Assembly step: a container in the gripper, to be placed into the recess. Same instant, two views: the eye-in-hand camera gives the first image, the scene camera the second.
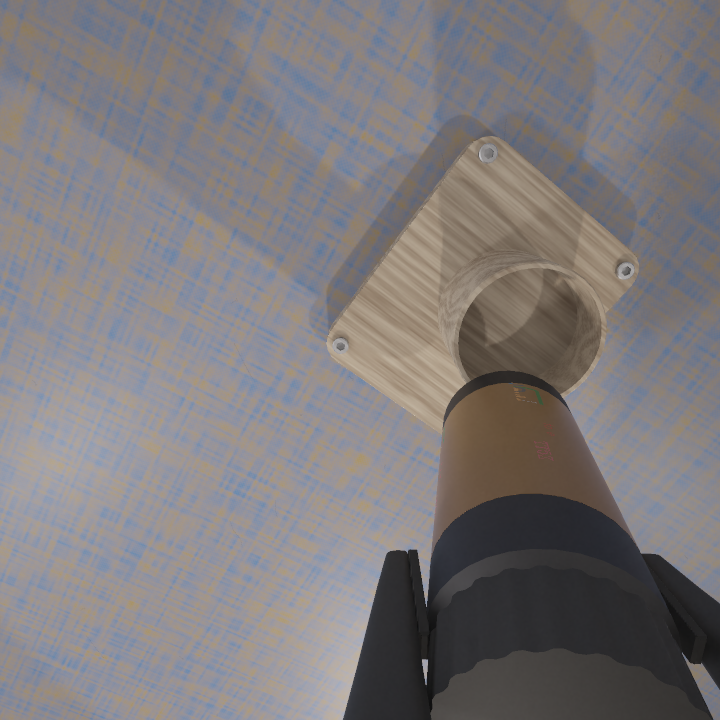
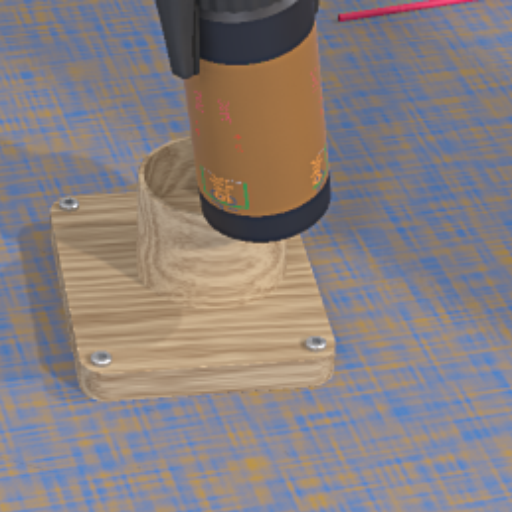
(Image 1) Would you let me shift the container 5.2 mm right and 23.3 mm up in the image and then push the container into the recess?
No. Tilt the container's tail end 10.6 degrees right, pivoting on its leading end. Then make that move, and guide it straight in.
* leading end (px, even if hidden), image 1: (505, 426)
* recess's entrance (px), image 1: (529, 339)
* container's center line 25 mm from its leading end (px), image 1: (514, 475)
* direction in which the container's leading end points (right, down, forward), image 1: [0.20, -0.31, 0.93]
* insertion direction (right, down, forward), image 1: [0.01, -0.33, 0.94]
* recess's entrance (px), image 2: (214, 174)
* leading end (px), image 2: (266, 204)
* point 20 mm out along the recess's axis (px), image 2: (217, 108)
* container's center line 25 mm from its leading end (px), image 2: (257, 128)
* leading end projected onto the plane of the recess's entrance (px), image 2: (265, 218)
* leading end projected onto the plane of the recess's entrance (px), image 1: (501, 419)

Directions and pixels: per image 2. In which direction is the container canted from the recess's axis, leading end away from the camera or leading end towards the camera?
away

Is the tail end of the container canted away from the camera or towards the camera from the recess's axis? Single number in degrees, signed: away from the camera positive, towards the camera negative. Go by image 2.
-7.6

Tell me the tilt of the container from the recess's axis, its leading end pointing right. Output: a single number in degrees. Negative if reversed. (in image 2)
7.4

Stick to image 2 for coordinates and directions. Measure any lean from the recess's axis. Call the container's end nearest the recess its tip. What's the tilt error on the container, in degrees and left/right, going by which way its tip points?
7.4° right
